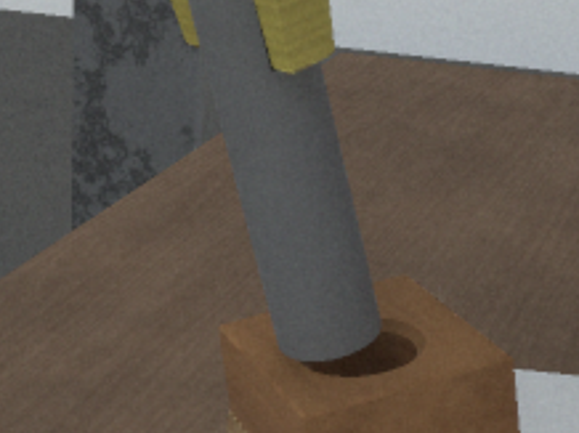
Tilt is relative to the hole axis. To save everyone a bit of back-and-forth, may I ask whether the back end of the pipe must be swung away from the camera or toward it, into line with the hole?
Away

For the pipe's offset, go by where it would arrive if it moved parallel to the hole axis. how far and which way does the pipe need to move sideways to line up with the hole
6.0 mm right

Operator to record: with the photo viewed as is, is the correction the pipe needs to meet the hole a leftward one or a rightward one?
Rightward

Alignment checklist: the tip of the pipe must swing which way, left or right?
left

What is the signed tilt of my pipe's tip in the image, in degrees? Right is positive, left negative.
6°

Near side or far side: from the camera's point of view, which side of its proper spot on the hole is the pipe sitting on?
Near side
